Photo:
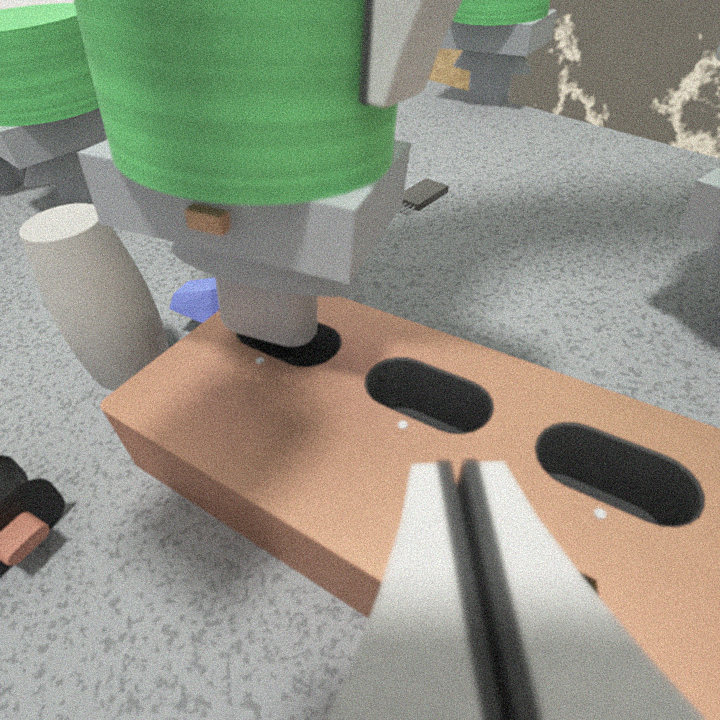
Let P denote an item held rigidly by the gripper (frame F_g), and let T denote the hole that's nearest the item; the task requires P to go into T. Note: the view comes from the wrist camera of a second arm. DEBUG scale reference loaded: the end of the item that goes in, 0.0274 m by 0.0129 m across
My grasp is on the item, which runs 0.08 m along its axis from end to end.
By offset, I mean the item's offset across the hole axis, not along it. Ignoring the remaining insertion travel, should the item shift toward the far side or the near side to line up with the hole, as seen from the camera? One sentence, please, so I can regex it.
It should shift toward the near side.

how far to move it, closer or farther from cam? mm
closer, 4 mm

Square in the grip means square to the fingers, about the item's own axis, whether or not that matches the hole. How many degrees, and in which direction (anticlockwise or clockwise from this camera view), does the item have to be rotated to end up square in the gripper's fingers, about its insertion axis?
14°, clockwise

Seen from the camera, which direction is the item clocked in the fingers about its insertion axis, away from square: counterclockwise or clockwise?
counterclockwise

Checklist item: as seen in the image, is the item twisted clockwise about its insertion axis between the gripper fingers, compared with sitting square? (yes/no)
No

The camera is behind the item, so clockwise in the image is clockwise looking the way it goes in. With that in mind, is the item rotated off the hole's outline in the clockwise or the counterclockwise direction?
It's rotated off in the counterclockwise direction.

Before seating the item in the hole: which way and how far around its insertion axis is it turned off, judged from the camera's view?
counterclockwise 14°

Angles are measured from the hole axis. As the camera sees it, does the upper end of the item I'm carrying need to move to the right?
No

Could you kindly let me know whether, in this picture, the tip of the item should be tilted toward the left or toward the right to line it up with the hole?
The tip should be tilted toward the right.

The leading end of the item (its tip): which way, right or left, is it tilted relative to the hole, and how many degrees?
Left, 8°

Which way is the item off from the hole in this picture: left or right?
left
